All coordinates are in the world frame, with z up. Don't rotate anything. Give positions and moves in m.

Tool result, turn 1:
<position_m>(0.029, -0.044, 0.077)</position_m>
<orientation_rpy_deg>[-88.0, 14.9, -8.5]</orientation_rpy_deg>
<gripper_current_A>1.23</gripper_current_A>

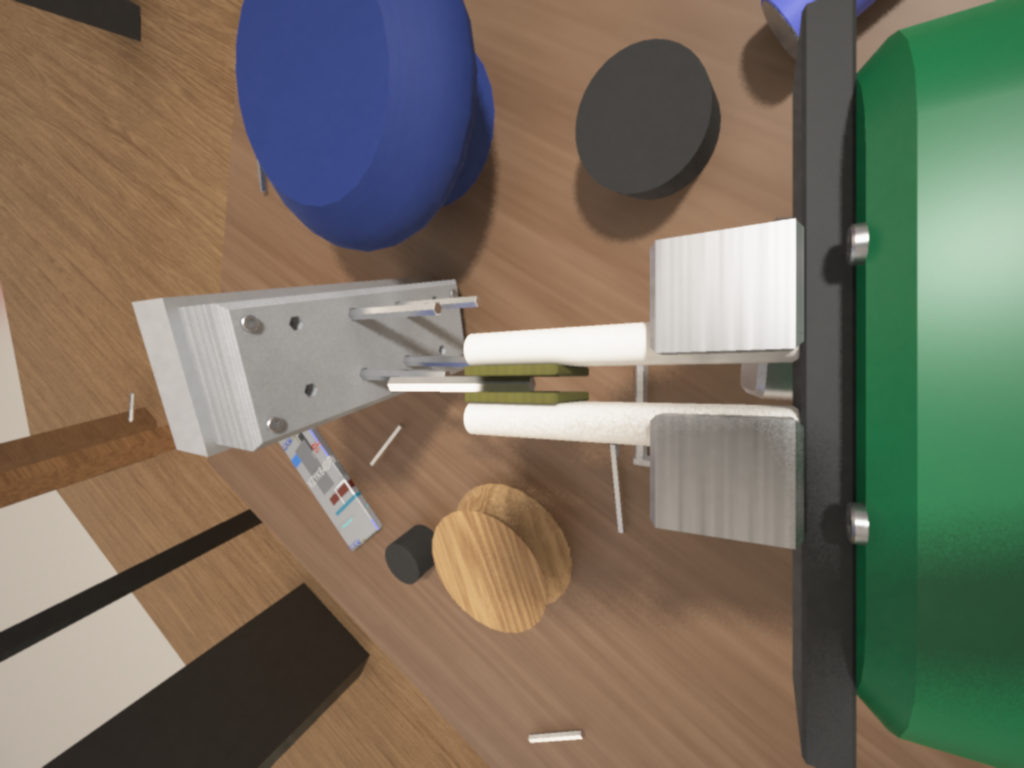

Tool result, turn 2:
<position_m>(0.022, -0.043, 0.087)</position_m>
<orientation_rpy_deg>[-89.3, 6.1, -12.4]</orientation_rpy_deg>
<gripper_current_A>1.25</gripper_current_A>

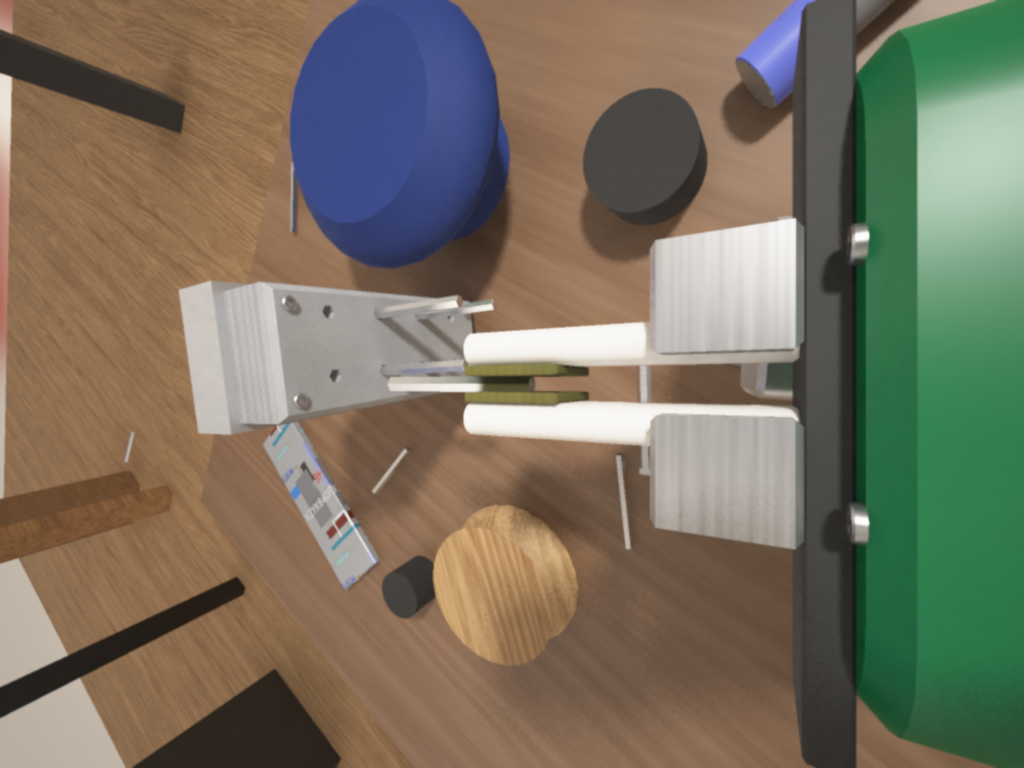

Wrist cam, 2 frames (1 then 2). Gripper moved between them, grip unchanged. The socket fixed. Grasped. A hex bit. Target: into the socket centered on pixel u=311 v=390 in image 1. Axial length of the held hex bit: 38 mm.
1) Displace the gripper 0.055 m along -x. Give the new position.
(-0.033, -0.043, 0.087)
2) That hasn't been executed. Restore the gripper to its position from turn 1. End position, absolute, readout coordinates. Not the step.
(0.029, -0.044, 0.077)
